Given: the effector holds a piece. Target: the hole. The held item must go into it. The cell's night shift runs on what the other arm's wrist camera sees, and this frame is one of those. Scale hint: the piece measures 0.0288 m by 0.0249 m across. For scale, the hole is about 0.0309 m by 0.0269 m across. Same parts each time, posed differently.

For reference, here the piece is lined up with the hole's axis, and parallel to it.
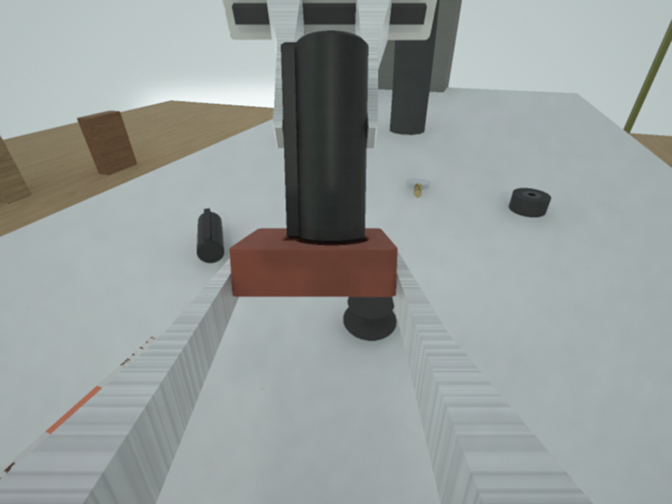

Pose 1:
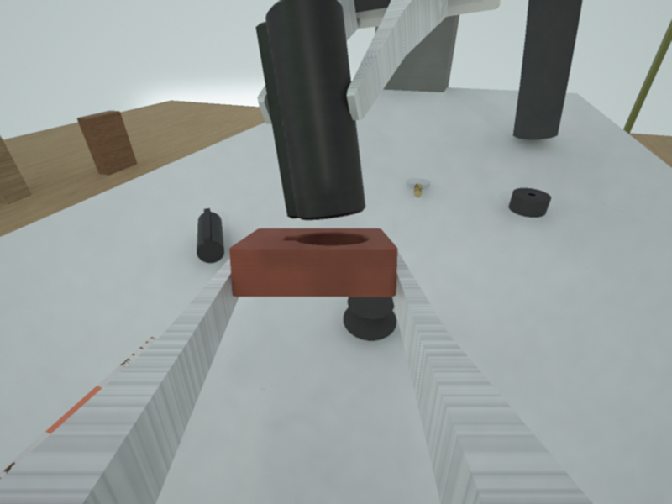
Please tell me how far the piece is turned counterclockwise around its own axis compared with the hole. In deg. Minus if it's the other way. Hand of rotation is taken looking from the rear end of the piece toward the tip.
-20
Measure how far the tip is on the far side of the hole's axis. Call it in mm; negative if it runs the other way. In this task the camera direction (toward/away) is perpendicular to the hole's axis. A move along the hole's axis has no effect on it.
-2.7

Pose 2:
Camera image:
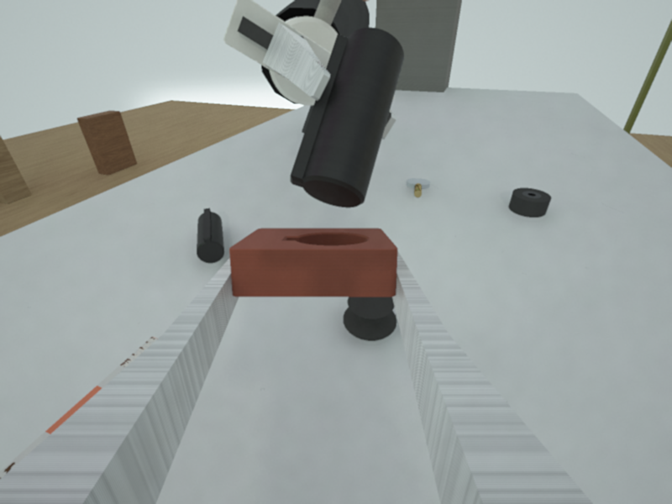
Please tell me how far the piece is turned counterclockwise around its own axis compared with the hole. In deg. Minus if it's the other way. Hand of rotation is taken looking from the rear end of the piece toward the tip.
5
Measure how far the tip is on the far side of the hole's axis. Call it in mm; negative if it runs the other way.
3.5

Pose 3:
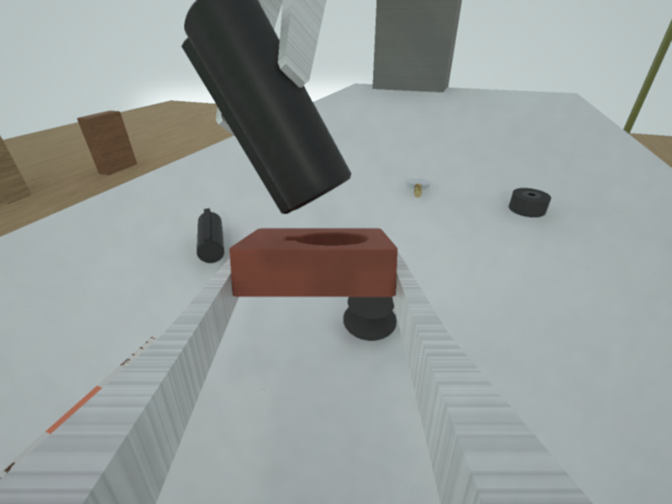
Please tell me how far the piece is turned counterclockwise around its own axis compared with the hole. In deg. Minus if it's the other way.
-20
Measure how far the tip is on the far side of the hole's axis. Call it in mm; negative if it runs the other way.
-4.5

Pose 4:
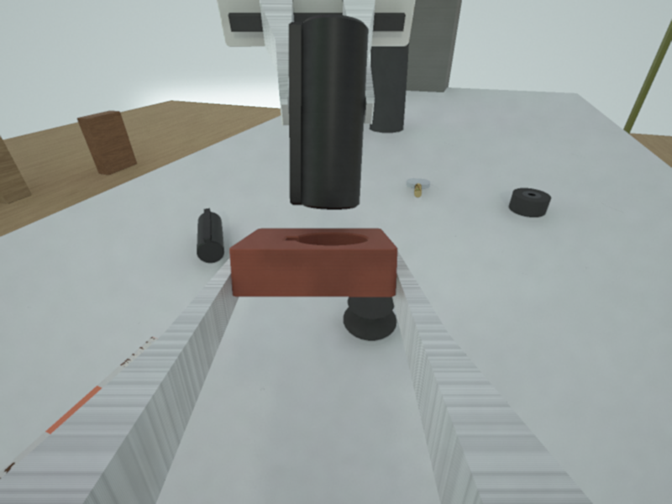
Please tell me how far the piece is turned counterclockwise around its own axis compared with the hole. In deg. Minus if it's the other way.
3
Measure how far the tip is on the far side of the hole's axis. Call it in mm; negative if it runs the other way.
17.7

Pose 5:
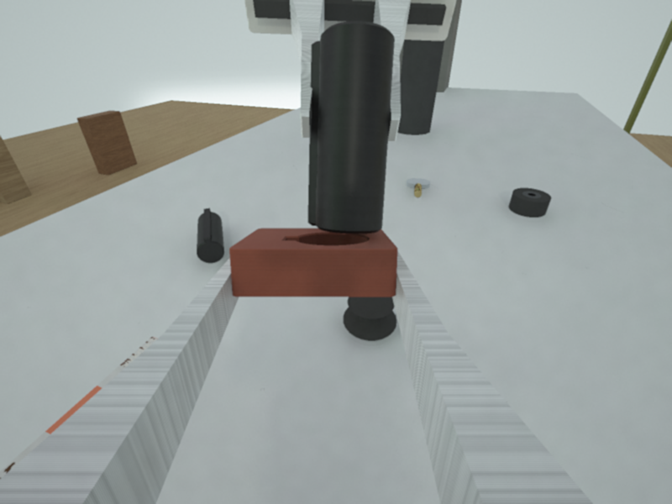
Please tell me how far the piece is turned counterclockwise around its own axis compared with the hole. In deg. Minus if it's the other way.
-30
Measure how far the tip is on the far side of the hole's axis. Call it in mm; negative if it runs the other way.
1.1

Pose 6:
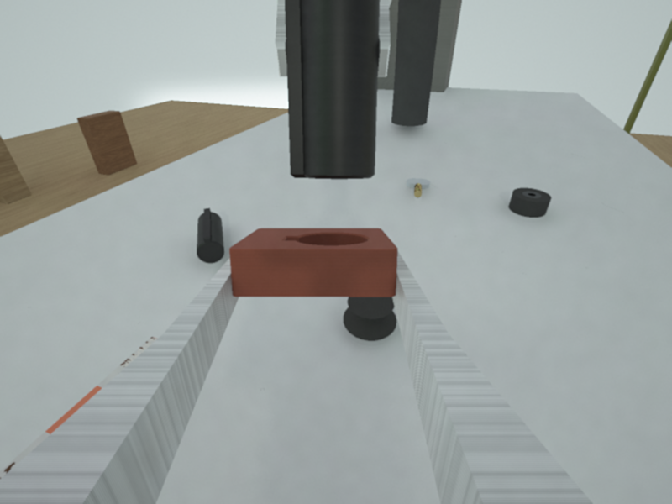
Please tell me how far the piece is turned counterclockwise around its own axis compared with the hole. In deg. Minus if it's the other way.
0
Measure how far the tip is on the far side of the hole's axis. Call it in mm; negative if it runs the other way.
-4.5

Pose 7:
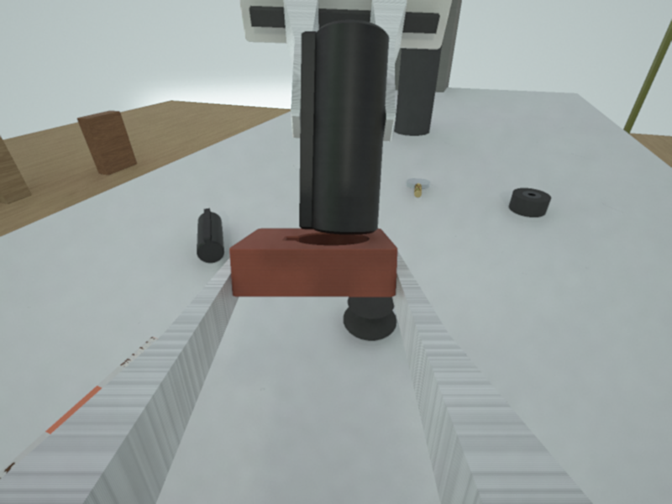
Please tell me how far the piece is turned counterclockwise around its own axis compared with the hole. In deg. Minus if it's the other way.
0
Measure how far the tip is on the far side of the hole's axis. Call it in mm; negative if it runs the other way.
-0.1
